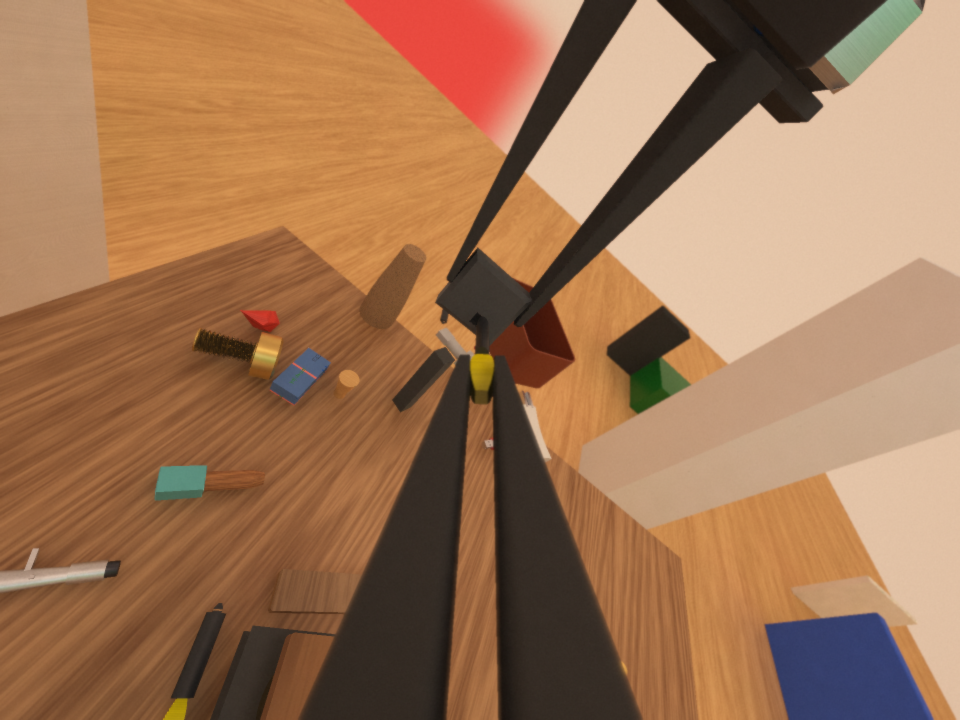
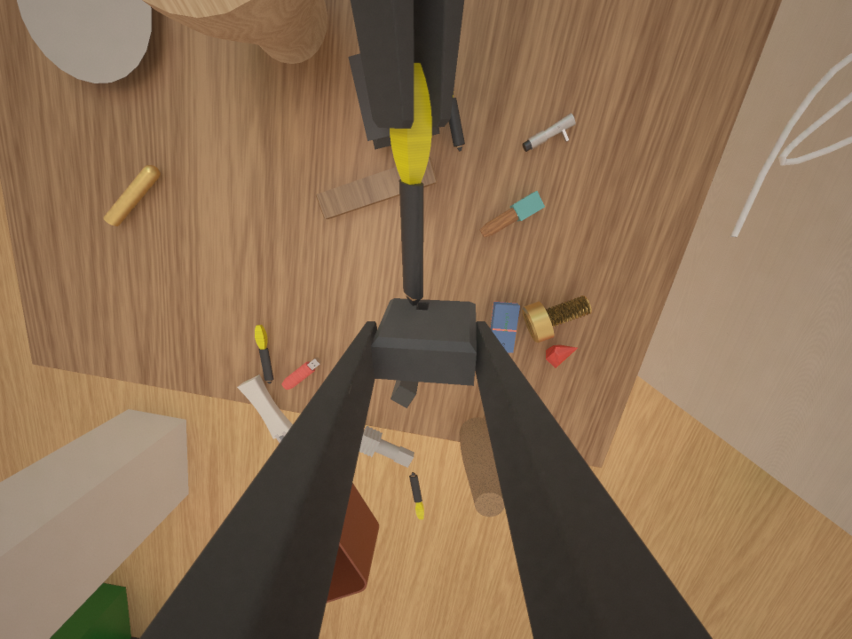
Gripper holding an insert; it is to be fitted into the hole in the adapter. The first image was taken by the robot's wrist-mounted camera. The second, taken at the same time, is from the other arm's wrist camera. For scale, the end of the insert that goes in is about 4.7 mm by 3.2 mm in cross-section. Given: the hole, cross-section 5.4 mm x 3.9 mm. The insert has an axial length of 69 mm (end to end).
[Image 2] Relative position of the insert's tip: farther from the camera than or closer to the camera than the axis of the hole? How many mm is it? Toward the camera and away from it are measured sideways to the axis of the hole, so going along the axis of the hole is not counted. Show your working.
Image 2: tip at (413, 304), hole at (422, 305)
Image 1: tip at (482, 324), hole at (476, 319)
Let g be the gap along the axis, d the offset away from image 2's camera, and s the offset to the right in image 2
s ≈ -3.5 mm
In image 2 it looks 0.6 mm out along the axis: 0.86 g + 0.51 d + 0.01 s = 0.6
In image 1 it looks 2.0 mm out along the axis: 0.34 g + 0.83 d - 0.44 s = 2.0
Solving: g = 0.5 mm, d = 0.3 mm
So: 0.3 mm farther

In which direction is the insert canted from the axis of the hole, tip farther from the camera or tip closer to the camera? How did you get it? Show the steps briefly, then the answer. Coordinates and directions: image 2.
If it were straight, the insert would be seen about 60° from end-on
It's seen about 57° from end-on
Its rear end leans 60 - 57 = 3° closer to the camera, so its tip points farther from the camera
So: Farther

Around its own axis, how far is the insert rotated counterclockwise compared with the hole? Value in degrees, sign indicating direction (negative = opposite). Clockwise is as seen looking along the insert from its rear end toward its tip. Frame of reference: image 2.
39

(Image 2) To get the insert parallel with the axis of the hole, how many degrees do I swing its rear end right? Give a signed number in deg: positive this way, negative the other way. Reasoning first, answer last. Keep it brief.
Tip at (413, 304)
50 mm back along its center line: (410, 152)
If it were straight, that would be at (406, 151)
The difference has a component of 4.2 px right
At about 3.57 px/mm, that's 4.2 / 3.57 = 1.2 mm
Its rear end leans asin(1.2 / 50) = 1° that way, so its tip points left
So: -1

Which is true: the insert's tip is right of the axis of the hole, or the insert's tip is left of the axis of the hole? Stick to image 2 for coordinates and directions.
Left

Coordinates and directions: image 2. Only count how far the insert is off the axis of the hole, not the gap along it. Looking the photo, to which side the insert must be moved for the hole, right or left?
Right

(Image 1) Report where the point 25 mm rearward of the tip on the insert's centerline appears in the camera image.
(482, 343)

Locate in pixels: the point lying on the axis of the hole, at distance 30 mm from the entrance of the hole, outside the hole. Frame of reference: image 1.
(475, 345)

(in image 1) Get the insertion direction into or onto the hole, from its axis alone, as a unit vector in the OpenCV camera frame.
[0.01, -0.44, 0.90]

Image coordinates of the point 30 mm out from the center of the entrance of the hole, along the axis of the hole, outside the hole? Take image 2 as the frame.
(420, 224)

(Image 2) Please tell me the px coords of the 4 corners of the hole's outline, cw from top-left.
(418, 301), (428, 302), (427, 309), (416, 309)

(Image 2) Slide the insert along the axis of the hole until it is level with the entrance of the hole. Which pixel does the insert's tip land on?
(413, 305)

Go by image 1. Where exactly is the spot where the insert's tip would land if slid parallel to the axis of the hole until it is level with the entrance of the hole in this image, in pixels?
(482, 324)

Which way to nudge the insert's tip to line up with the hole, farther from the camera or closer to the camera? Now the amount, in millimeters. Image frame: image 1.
2.0 mm closer

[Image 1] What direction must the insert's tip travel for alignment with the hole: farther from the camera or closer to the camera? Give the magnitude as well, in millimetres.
2.0 mm closer
